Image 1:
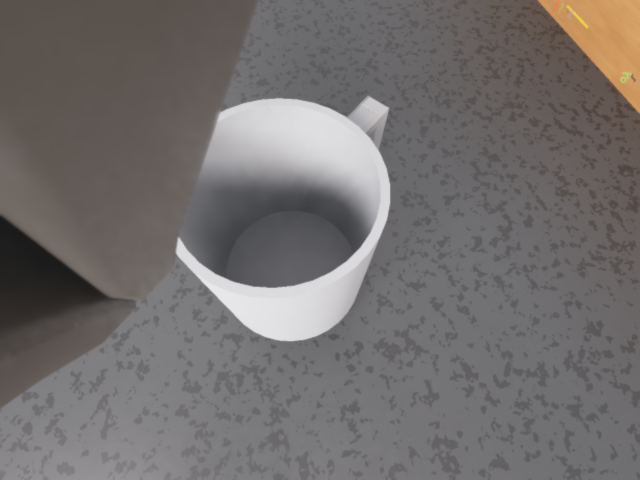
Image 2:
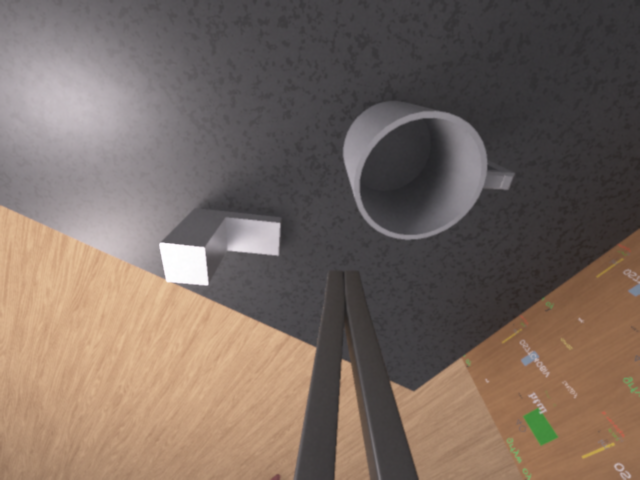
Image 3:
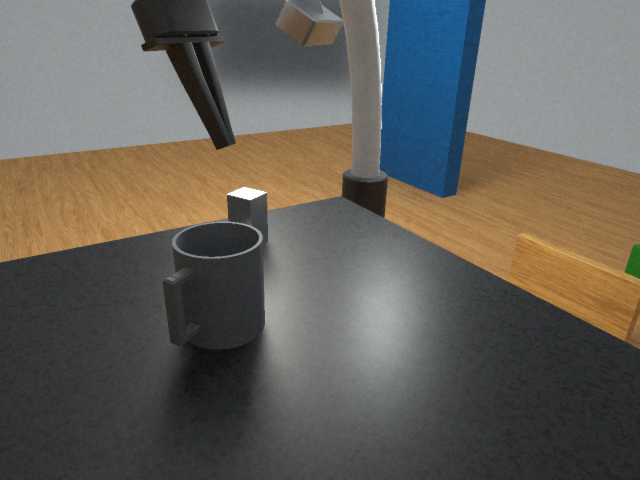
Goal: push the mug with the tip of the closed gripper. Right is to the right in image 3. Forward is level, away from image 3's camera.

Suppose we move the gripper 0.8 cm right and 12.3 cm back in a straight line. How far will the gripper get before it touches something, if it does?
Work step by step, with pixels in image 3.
Path of the gripper's tip: [226, 146] to [208, 184]
Height above the table: 17.4 cm to 17.4 cm
Nothing is in the way.
Answer: All the way
